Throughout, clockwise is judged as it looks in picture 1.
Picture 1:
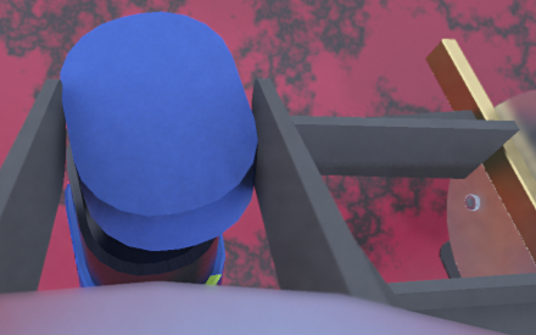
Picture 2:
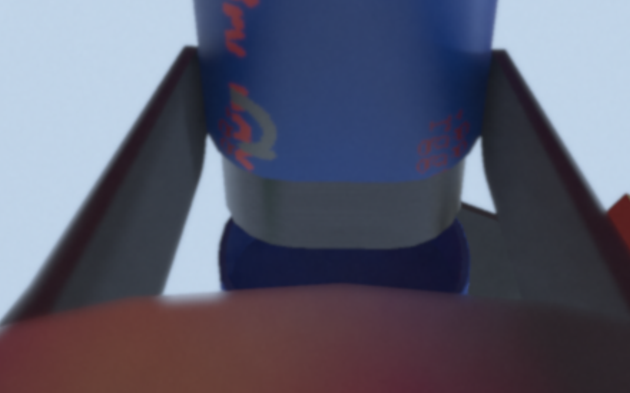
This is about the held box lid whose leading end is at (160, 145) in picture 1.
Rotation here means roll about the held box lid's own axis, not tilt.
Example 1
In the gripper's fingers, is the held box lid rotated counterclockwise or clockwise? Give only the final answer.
counterclockwise

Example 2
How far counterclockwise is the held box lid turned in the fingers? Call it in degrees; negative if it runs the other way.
12

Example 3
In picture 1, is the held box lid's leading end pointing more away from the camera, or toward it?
away
